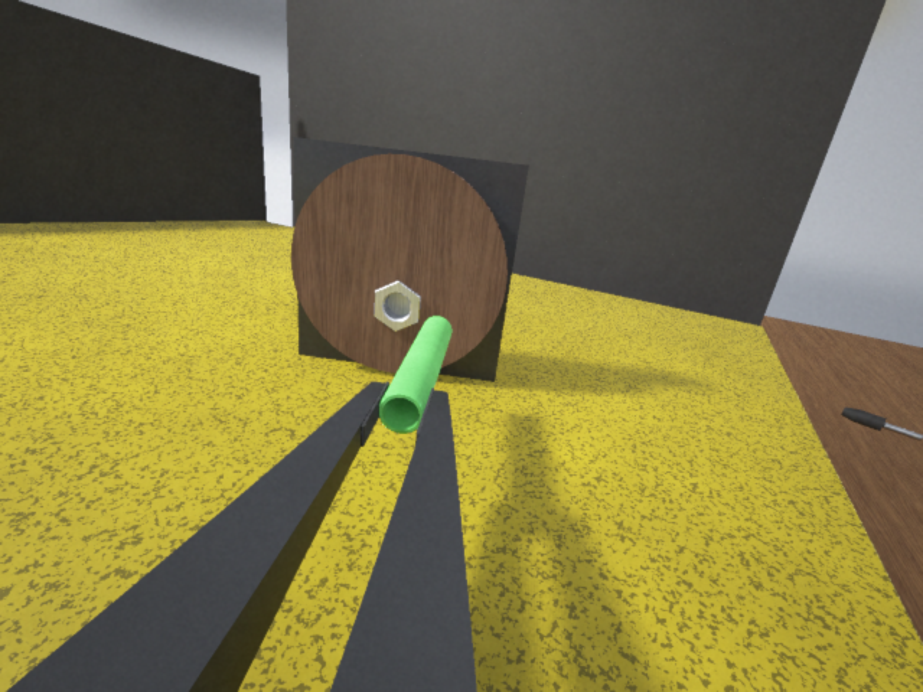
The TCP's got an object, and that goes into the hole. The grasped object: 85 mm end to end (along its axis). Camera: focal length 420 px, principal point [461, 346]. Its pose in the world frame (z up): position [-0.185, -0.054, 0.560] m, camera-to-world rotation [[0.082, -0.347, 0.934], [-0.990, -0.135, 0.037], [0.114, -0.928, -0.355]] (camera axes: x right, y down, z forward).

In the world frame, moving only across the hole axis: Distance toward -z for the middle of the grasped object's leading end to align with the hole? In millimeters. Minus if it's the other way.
1.2
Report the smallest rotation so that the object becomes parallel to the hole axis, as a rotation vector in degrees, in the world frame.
[0, 0, 0]
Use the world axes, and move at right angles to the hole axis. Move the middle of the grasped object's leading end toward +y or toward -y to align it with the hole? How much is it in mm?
28.9 mm +y
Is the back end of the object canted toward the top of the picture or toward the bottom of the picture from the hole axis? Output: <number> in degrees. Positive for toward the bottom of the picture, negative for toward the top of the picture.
0
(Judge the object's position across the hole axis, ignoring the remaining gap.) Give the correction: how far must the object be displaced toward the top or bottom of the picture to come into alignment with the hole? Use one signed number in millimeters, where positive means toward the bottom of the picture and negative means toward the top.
-2.1 mm
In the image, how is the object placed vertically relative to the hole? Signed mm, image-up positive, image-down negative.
-2.1 mm
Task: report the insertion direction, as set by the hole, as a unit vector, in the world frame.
[1.00, 0.00, 0.00]
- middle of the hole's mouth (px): [396, 307]
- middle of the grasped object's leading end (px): [437, 330]
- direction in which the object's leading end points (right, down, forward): [0.08, -0.35, 0.93]
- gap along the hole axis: 35.1 mm
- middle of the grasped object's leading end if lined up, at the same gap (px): [381, 325]
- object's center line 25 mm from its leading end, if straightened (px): [429, 347]
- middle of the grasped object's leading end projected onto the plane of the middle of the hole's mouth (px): [445, 311]
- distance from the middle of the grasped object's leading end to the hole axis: 28.9 mm
